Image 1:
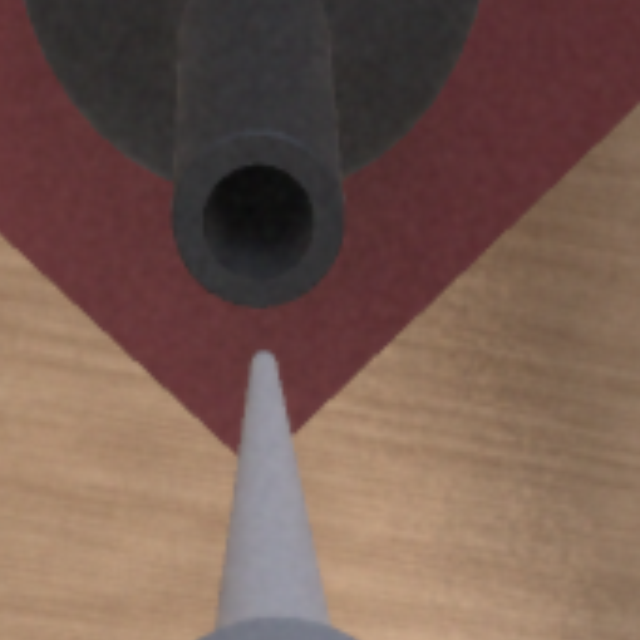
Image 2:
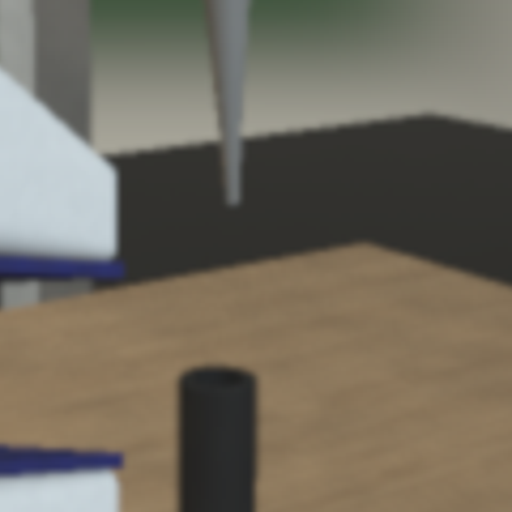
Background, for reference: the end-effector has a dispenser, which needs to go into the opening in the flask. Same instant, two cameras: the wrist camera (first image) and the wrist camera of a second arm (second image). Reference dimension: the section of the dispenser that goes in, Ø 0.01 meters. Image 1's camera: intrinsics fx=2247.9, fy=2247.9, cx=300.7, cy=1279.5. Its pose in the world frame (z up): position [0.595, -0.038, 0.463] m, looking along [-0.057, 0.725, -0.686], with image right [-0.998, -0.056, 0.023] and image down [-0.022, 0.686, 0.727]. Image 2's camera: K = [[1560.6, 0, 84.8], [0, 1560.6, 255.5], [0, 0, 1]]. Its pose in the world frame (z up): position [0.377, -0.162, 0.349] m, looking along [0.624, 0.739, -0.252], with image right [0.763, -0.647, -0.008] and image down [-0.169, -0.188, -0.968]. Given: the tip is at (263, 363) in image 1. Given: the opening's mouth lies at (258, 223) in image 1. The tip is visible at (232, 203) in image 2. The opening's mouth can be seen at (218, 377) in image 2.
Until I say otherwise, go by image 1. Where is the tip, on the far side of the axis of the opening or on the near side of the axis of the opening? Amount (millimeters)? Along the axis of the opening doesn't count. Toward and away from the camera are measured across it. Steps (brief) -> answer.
Image 1: tip at (263, 363), opening at (258, 223)
Image 2: tip at (232, 203), opening at (218, 377)
Let g be the gap along the axis, d the offset away from image 1's camera, and s the offset to the right in image 1
s ≈ 0.1 mm
In image 1 it looks 10.4 mm out along the axis: 0.37 g + 0.93 d = 10.4
In image 2 it looks 33.6 mm out along the axis: 0.95 g + 0.21 d - 0.25 s = 33.6
Solving: g = 36.1 mm, d = -3.2 mm
So: 3.2 mm to the near side
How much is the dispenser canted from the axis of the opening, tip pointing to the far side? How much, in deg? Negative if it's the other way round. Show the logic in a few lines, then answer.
If it were straight, the dispenser would be seen about 24° from end-on
It's seen about 28° from end-on
Its tail end leans 28 - 24 = 4° to the far side, so its tip points to the near side
So: -4
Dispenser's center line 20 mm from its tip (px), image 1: (268, 495)
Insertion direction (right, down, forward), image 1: [-0.02, -0.73, 0.69]
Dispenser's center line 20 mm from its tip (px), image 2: (229, 100)
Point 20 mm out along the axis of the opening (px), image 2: (219, 281)
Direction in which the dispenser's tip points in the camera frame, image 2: [0.05, 0.98, 0.22]
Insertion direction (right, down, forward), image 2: [0.01, 0.97, 0.25]
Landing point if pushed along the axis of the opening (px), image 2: (229, 381)
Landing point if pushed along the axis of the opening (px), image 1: (259, 188)
